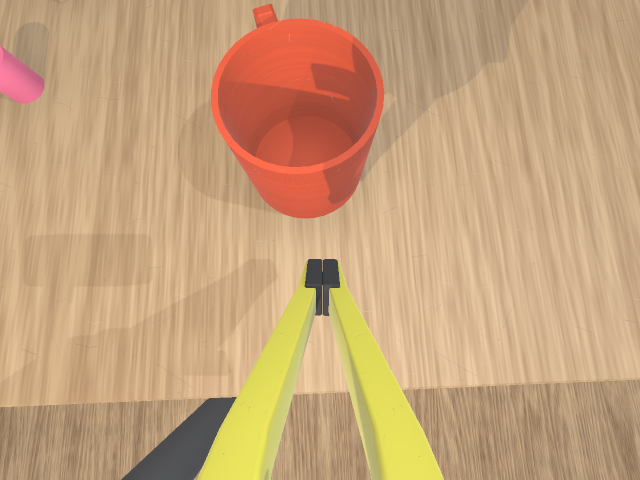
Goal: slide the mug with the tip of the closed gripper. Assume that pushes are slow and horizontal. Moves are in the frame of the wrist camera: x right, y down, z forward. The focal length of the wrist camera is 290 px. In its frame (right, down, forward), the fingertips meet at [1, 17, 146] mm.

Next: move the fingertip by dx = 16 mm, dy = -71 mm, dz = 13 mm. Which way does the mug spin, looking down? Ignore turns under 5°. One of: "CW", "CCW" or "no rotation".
CCW

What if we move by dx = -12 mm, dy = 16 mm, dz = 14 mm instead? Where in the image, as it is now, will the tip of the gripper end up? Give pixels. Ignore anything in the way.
[300, 299]

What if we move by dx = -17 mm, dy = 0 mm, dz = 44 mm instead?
[296, 265]

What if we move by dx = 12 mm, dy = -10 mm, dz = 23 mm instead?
[343, 251]

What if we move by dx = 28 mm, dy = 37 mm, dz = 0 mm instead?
[377, 345]

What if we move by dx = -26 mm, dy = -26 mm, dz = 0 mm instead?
[271, 222]

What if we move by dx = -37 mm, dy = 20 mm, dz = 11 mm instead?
[253, 307]

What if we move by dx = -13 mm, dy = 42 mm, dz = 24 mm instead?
[299, 340]
